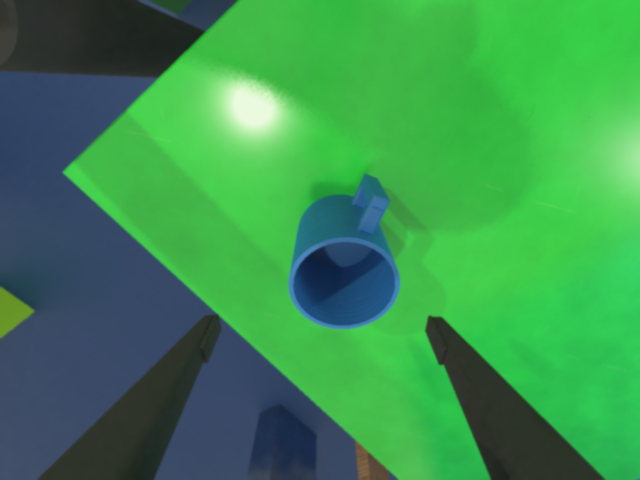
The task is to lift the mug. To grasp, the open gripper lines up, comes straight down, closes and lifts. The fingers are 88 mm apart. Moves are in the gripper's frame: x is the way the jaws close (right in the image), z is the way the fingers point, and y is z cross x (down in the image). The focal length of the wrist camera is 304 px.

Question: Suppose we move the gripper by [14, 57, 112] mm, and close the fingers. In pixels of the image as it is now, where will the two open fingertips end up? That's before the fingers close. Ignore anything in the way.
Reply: [287, 281] and [392, 281]

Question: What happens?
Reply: It's held firmly, and lifts cleanly.
